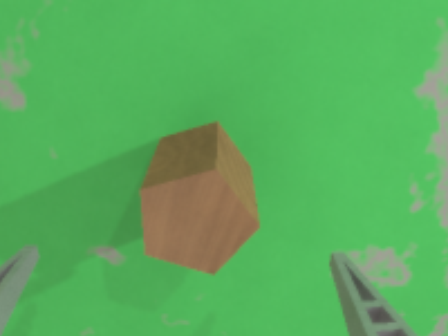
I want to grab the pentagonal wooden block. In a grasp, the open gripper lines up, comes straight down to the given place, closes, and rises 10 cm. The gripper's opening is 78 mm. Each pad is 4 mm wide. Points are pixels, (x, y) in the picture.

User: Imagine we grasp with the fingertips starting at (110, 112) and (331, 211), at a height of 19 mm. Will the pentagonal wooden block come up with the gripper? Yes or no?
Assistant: No
